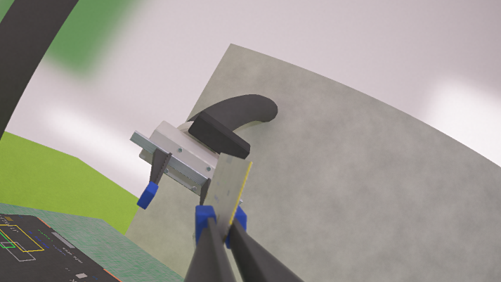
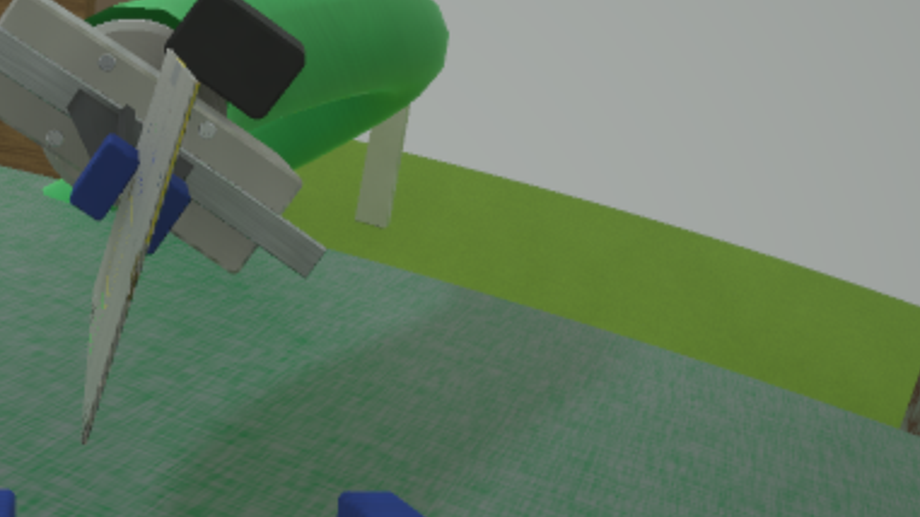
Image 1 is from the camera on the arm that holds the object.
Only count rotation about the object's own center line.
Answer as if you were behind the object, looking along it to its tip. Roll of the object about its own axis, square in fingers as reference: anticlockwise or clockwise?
clockwise
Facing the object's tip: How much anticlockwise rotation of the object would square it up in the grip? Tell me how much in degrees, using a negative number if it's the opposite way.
-18
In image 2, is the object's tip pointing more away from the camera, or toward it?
toward
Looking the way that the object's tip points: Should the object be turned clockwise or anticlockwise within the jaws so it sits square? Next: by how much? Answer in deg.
anticlockwise, 18°
